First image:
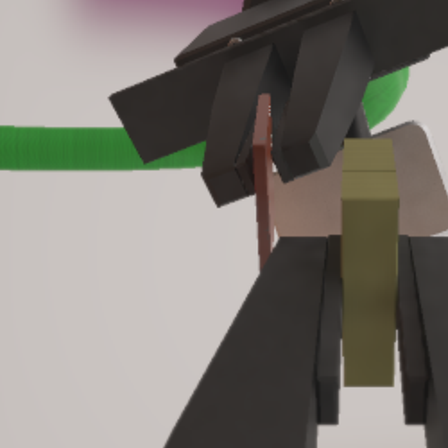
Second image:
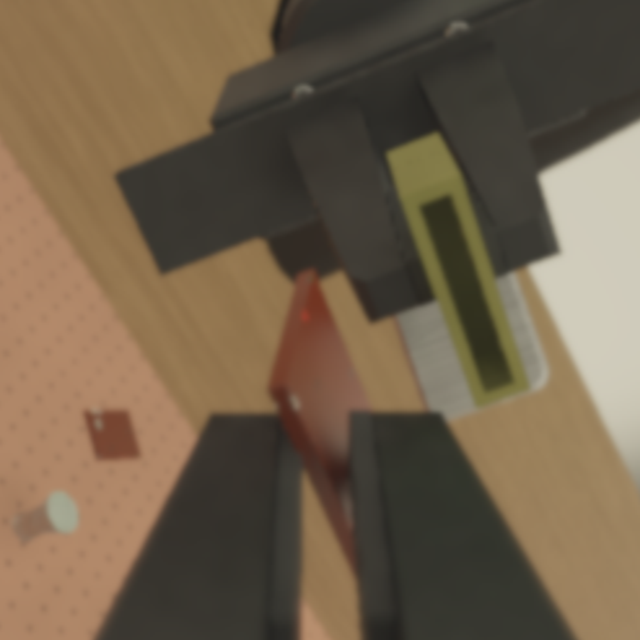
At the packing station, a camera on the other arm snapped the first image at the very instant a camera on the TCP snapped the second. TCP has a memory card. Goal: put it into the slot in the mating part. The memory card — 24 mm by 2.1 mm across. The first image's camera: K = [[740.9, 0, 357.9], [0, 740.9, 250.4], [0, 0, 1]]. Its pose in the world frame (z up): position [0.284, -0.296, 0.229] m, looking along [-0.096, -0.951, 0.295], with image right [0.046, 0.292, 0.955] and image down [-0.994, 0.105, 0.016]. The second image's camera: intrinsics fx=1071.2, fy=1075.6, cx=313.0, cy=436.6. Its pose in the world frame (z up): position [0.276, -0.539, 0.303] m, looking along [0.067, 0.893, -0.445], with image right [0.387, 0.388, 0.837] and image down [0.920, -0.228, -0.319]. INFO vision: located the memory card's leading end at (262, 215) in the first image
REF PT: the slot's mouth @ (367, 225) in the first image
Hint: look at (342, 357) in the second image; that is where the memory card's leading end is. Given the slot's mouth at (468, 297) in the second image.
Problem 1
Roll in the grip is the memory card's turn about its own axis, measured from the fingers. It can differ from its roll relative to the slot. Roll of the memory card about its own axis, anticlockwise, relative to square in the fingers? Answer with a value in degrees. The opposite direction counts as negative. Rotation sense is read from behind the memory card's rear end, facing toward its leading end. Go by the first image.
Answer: 21.8
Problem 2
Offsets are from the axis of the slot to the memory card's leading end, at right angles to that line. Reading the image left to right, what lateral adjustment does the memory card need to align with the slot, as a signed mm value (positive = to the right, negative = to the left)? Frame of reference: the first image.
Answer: +17.1 mm
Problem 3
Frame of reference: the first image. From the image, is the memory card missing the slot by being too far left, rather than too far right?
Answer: Yes
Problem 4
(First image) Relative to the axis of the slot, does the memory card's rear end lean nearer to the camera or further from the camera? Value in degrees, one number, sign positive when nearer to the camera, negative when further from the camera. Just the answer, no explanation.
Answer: -1.4
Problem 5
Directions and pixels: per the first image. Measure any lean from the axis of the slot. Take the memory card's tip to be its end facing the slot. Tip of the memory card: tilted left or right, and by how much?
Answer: Right by 4.8°
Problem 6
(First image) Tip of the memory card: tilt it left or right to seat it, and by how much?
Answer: Left by 4.8°
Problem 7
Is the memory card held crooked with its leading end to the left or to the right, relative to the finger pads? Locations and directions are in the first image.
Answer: Right
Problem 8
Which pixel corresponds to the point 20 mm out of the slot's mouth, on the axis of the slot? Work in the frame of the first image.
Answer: (366, 180)
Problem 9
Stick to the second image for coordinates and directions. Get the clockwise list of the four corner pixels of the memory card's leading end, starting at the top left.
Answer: (297, 274), (313, 268), (383, 435), (368, 440)
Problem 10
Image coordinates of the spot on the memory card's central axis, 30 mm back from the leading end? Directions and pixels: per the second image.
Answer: (325, 479)
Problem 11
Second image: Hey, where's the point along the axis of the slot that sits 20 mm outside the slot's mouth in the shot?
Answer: (494, 362)
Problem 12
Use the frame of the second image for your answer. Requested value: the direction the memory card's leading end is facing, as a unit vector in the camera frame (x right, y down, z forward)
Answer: [0.08, -0.47, 0.88]
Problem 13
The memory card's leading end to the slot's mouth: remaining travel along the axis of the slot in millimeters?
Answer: 0.4 mm
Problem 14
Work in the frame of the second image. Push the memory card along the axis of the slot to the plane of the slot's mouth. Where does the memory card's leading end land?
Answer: (342, 356)
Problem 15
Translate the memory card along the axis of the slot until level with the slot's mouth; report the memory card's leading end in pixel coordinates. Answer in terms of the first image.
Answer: (262, 216)
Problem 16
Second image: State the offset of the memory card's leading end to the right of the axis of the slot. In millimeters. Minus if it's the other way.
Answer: -16.7
